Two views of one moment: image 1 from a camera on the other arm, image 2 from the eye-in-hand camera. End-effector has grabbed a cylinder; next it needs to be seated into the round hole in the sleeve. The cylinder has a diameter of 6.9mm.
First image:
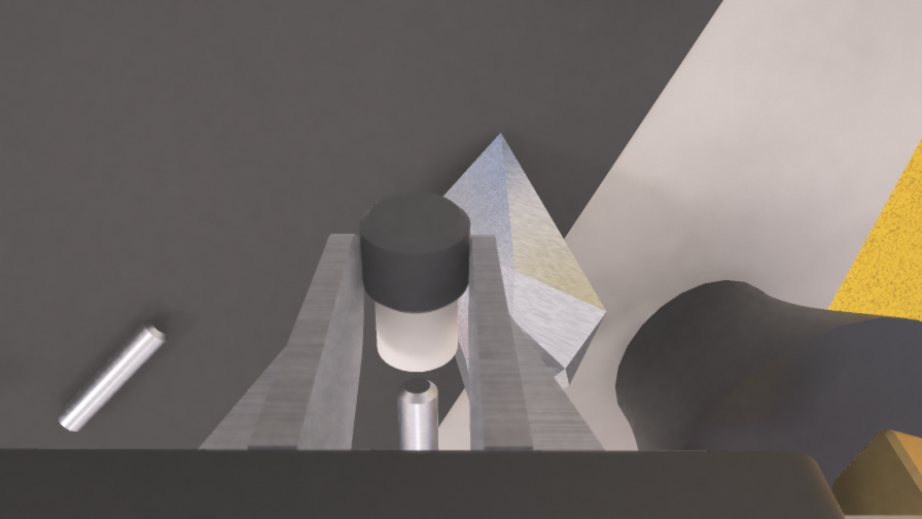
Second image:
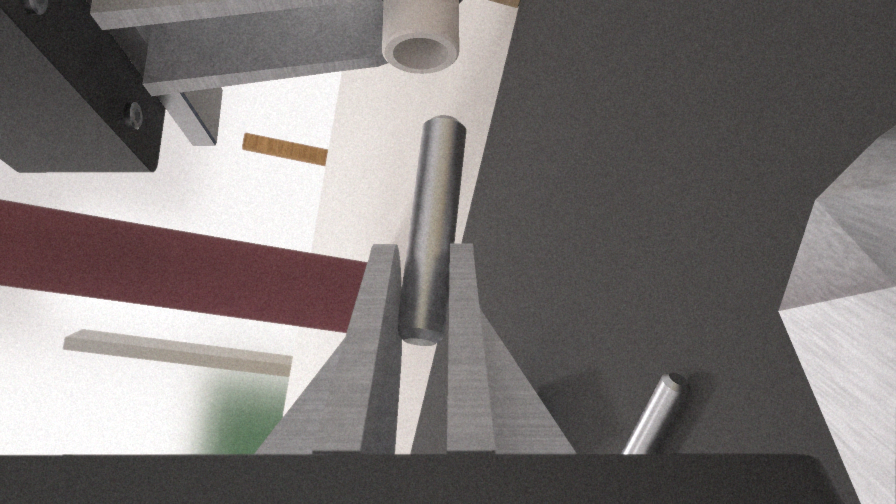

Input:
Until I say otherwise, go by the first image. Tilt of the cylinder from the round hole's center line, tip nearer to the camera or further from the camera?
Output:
further

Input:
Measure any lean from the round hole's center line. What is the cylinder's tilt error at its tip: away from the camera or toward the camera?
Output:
The tip is off by 6° away from the camera.

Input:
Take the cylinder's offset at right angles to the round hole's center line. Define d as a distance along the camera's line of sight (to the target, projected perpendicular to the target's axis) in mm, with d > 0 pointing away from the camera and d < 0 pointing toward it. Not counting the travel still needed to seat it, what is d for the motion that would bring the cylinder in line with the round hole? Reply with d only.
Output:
-4.0
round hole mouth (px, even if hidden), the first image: (417, 346)
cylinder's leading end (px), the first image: (417, 385)
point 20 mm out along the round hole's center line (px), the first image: (419, 435)
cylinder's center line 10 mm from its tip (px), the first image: (418, 431)
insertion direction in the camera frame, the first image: [0.02, -0.83, -0.56]
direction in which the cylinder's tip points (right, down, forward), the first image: [0.00, -0.88, -0.48]
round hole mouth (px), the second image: (420, 54)
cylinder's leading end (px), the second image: (445, 122)
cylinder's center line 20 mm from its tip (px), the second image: (431, 241)
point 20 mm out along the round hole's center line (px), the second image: (419, 167)
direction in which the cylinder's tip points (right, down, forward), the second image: [0.10, -0.94, 0.33]
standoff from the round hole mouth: 12.1 mm
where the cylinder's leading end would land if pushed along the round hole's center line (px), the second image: (445, 55)
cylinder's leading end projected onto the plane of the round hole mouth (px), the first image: (416, 329)
